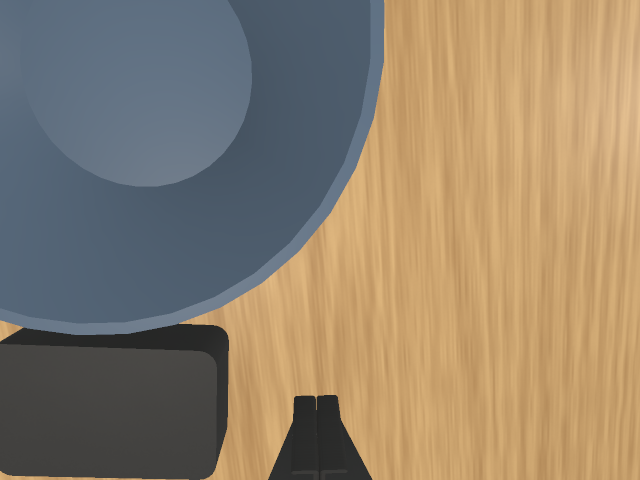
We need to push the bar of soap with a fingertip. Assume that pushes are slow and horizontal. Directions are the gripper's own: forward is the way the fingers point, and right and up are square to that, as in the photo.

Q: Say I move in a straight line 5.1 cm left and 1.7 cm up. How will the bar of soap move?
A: It slides, and turns counterclockwise by about 15° (seen from above).

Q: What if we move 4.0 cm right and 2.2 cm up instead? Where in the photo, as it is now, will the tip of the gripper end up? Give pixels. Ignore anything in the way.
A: [421, 352]
